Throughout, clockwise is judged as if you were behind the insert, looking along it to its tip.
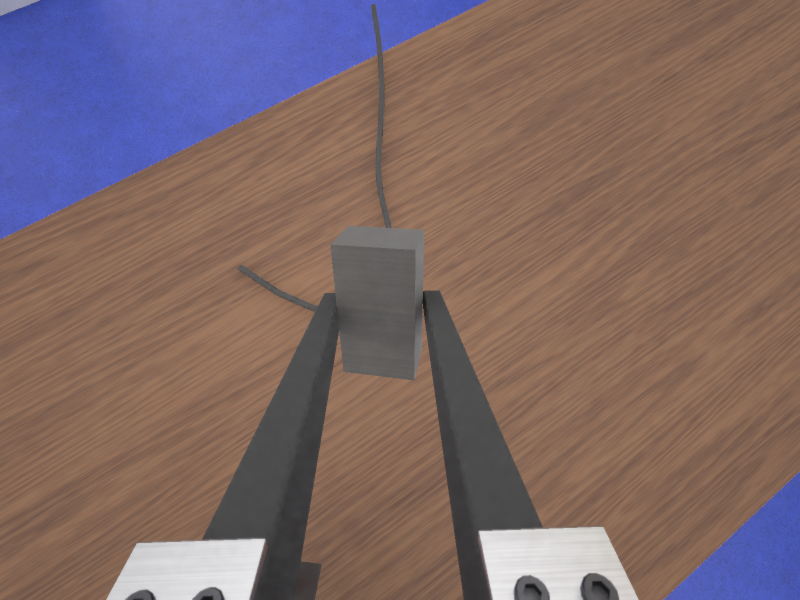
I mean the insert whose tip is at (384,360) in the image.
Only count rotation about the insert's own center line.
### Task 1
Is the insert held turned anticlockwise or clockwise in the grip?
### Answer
Clockwise
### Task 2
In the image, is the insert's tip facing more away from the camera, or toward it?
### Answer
Away
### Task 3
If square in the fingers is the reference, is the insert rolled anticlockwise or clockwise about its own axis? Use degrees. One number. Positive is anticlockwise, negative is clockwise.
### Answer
-13
